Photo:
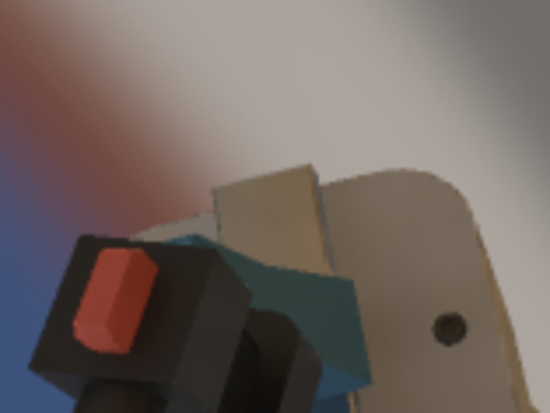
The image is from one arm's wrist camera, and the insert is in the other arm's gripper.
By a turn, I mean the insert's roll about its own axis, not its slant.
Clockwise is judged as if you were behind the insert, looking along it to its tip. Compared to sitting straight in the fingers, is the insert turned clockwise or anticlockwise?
Anticlockwise

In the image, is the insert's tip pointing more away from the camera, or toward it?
Toward
